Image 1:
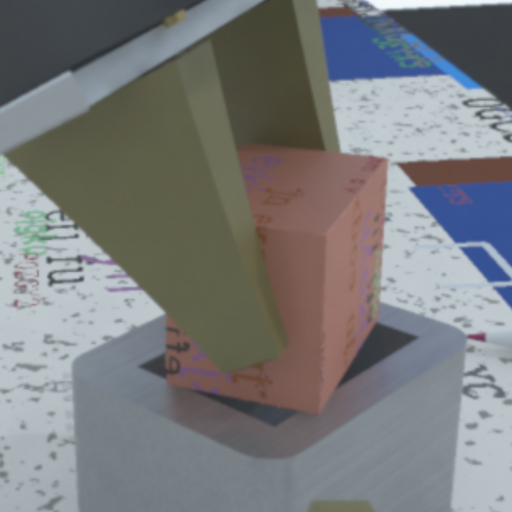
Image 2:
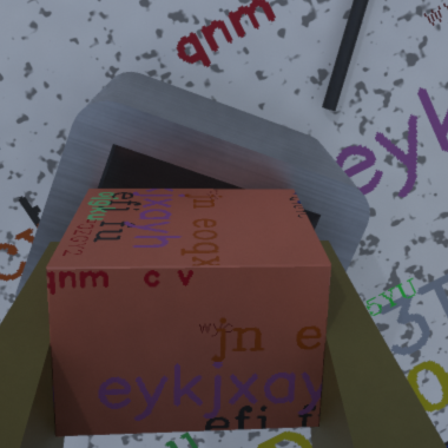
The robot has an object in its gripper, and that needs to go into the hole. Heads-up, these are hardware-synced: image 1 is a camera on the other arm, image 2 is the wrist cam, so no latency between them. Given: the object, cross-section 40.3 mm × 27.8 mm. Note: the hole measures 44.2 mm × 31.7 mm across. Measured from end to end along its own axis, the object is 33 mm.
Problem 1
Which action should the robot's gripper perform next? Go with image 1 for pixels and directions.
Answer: Roll the object 19° clockwise, as seen from its rear end. Then guide it straight in.
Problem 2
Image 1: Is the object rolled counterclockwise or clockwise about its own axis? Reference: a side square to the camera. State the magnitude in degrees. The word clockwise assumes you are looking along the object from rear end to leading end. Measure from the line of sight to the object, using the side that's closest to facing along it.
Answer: 17° clockwise
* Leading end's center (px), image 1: [277, 350]
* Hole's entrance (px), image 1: [280, 351]
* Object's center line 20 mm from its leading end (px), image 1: [279, 251]
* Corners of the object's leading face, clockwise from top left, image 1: [242, 296], [378, 318], [319, 415], [166, 384]
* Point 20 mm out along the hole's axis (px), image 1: [283, 253]
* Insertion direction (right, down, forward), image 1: [0.05, 0.92, 0.40]
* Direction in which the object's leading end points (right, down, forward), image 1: [0.05, 0.92, 0.40]
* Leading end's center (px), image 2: [192, 253]
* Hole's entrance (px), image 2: [193, 249]
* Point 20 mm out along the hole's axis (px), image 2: [192, 301]
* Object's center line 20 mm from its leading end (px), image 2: [191, 305]
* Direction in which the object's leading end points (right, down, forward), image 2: [-0.09, -0.23, 0.97]
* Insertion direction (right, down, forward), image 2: [-0.09, -0.23, 0.97]
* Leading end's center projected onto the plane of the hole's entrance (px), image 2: [192, 252]
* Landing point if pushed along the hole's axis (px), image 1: [277, 350]
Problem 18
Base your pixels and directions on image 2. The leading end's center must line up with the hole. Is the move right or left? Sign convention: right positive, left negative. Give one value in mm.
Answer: 0
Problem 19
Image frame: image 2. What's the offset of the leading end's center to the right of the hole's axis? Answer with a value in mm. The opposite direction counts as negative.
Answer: 0
